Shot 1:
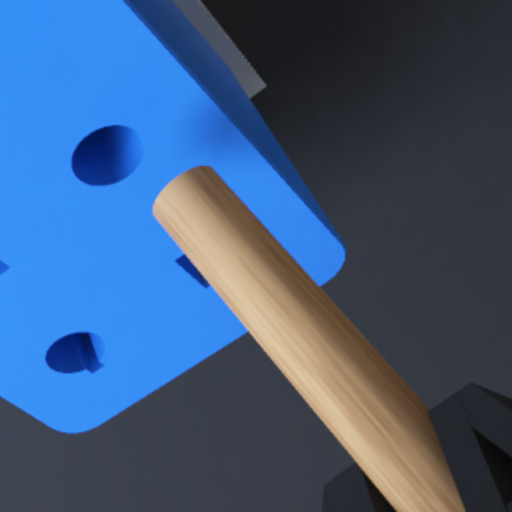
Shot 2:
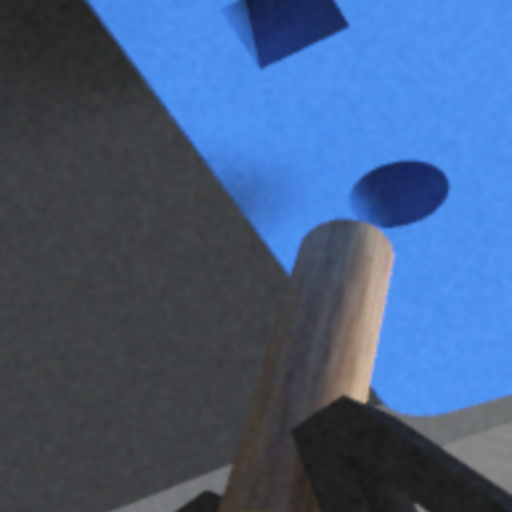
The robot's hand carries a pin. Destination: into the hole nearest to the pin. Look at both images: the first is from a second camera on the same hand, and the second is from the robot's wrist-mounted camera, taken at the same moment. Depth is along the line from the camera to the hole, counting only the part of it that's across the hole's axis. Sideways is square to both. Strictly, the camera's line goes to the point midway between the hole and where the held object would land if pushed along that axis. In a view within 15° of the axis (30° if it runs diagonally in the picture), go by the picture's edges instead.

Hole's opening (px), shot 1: [107, 156]
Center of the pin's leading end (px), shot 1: [183, 193]
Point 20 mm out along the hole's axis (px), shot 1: [166, 288]
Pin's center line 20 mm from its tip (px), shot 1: [315, 345]
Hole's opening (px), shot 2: [398, 194]
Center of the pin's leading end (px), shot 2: [344, 255]
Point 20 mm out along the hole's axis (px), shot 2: [448, 361]
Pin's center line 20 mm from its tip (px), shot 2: [312, 387]
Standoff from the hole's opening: 8.1 mm
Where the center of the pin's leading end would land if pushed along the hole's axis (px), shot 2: [329, 194]
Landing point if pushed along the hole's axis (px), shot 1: [159, 144]
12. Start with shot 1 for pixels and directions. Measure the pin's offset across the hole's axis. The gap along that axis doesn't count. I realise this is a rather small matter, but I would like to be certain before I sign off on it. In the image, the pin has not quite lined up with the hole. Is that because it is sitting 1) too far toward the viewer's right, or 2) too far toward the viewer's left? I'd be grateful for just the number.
1
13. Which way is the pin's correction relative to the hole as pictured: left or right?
Left
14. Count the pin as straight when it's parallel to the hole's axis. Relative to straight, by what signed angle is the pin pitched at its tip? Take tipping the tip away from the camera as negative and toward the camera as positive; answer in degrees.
+17°
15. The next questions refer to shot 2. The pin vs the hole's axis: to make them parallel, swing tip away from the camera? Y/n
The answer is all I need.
No
